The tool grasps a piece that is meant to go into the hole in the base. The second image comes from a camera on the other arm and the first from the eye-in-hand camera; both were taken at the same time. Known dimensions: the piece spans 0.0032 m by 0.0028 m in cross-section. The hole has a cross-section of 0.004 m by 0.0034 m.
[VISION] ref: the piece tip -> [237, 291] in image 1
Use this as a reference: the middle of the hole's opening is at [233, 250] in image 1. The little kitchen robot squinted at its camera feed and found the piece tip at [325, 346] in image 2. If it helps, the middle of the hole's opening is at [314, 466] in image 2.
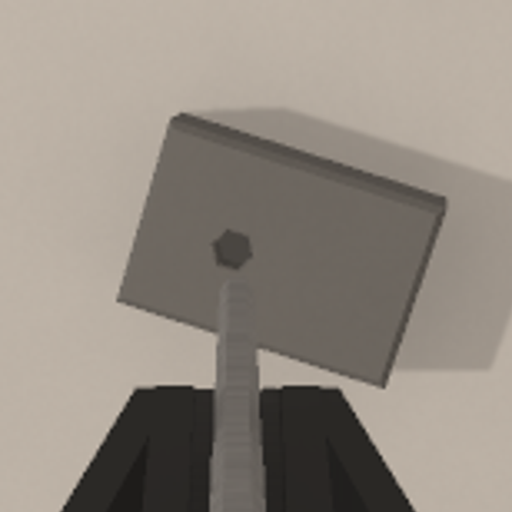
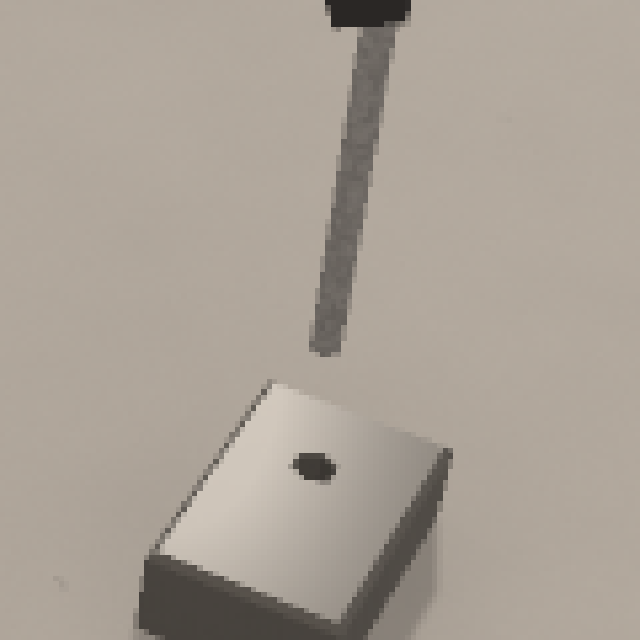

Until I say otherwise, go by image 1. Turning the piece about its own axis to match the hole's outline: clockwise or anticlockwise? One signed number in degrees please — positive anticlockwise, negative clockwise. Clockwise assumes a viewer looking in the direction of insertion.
-17
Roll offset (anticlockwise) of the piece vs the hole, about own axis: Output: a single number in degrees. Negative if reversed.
17
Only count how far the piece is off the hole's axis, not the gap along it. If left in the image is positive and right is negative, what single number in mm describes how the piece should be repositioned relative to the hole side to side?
+2 mm
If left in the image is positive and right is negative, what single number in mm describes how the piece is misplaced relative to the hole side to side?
-2 mm
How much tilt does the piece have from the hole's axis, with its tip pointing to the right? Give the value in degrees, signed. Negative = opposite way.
-6
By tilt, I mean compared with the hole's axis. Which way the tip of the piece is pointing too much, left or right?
It points too much to the left.
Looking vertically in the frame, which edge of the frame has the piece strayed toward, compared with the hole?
The bottom edge
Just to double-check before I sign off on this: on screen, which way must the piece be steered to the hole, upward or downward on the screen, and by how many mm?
Upward, 1 mm
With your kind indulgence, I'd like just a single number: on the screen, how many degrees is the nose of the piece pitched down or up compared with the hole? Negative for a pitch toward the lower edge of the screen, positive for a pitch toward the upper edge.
+2°
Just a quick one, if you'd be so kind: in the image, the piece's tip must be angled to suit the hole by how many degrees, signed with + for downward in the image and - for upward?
+2°
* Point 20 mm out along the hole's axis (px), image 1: [208, 284]
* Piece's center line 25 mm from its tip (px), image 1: [237, 355]
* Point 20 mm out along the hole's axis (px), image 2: [348, 301]
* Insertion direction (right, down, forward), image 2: [-0.04, 0.72, 0.70]
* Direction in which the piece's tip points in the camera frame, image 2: [0.01, 0.65, 0.76]
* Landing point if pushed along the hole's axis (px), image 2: [298, 479]
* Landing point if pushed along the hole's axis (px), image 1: [254, 264]
